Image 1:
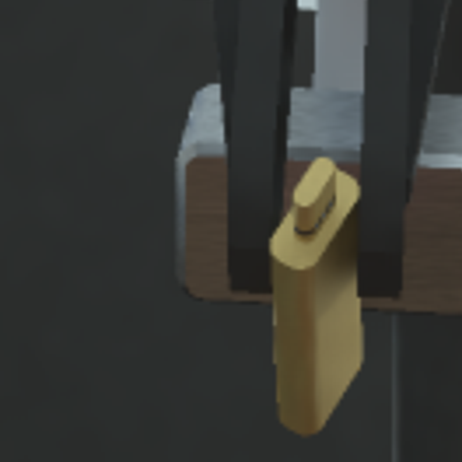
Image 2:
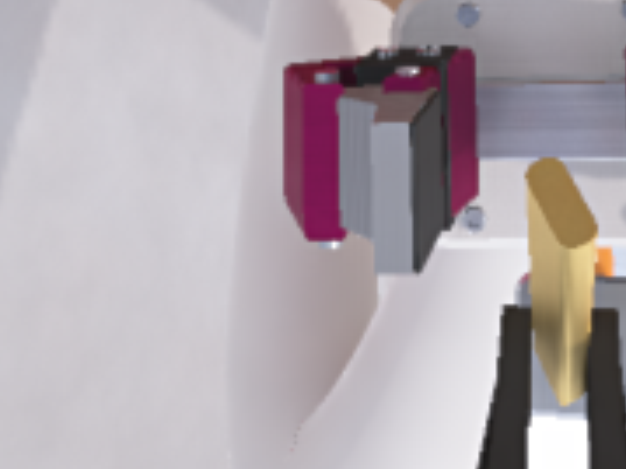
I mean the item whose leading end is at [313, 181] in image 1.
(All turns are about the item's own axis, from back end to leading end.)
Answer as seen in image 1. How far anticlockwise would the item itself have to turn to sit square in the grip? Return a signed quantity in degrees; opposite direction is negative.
28
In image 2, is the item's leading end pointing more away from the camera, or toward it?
away
